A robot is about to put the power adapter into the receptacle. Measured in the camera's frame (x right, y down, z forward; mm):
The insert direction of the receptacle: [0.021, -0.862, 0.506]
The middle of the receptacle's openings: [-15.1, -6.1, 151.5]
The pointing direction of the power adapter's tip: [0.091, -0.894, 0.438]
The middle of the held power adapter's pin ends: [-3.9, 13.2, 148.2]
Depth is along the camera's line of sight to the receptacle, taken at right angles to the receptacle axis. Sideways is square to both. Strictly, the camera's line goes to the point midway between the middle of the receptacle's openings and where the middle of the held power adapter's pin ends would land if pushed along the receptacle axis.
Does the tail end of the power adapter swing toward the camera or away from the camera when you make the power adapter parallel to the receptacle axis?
Toward
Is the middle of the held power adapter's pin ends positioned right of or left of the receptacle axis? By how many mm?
12 mm right
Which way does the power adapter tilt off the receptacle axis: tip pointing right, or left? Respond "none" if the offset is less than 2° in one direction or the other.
Right
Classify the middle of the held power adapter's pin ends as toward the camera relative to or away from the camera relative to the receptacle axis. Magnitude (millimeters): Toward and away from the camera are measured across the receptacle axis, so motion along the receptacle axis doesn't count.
6 mm away
